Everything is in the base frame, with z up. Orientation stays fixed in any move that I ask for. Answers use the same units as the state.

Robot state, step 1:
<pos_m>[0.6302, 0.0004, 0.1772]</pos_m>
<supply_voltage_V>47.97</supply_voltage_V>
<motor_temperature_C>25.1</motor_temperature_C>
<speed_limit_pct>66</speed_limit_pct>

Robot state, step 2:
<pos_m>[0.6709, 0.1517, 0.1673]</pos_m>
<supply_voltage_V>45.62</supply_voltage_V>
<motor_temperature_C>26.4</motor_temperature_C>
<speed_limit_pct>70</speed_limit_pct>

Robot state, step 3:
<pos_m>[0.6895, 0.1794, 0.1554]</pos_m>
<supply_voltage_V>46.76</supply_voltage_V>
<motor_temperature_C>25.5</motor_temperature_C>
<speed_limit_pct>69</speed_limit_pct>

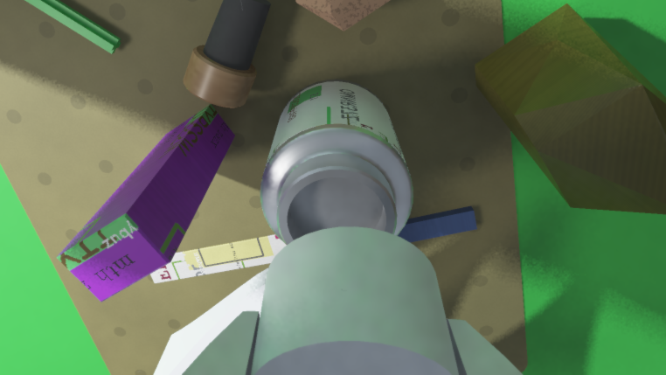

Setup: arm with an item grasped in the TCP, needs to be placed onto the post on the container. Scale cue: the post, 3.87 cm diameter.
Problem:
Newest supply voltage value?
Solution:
46.76 V
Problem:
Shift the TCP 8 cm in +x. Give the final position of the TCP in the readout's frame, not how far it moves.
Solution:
[0.7695, 0.1794, 0.1554]
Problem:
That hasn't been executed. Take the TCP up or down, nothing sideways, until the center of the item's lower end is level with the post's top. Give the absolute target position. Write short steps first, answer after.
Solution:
Now at [0.6895, 0.1794, 0.1554]
Move by [0.0000, 0.0000, -0.0276]
x: 0.6895 + 0.0000 = 0.6895
y: 0.1794 + 0.0000 = 0.1794
z: 0.1554 - 0.0276 = 0.1278
So: [0.6895, 0.1794, 0.1278]
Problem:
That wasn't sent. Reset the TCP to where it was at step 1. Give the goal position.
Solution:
[0.6302, 0.0004, 0.1772]
